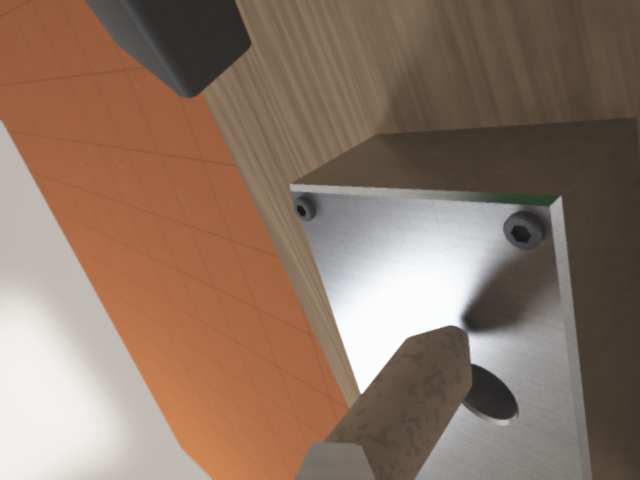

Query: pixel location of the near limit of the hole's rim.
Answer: (496, 378)
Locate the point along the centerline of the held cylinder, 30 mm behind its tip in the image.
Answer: (377, 448)
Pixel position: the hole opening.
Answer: (481, 393)
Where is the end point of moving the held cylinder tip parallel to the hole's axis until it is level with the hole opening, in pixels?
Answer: (461, 330)
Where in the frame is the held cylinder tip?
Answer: (456, 335)
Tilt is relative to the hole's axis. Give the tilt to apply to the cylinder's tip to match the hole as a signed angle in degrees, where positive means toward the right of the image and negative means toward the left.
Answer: +5°
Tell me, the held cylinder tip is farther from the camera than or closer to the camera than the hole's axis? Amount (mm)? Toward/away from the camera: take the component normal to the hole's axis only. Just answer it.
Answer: closer, 13 mm
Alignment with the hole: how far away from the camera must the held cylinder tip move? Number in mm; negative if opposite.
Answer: 13
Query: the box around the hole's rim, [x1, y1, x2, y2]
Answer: [450, 365, 515, 422]
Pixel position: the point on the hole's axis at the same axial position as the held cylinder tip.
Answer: (477, 399)
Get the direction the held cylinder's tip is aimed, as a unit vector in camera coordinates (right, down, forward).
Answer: [0.61, -0.52, 0.59]
